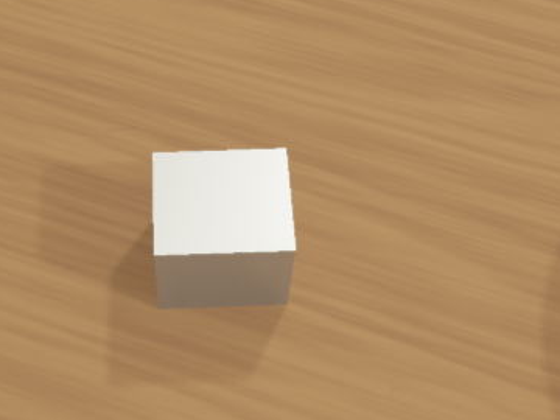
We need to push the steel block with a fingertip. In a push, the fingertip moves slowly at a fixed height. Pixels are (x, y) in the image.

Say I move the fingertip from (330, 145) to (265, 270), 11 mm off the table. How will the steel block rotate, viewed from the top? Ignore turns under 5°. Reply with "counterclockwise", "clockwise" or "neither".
clockwise

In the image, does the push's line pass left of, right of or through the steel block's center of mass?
Right of it

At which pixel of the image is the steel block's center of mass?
(221, 230)
